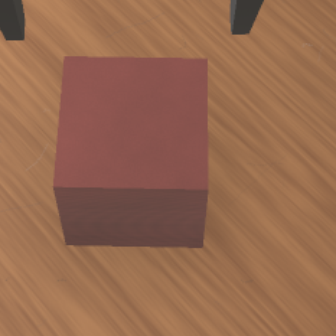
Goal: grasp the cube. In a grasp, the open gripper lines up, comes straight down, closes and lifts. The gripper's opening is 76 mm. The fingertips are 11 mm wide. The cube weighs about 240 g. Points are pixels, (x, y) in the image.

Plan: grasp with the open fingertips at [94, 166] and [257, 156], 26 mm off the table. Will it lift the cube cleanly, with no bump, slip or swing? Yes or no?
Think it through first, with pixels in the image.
Way in: a finger hits the cube at [79, 136].
Answer: No
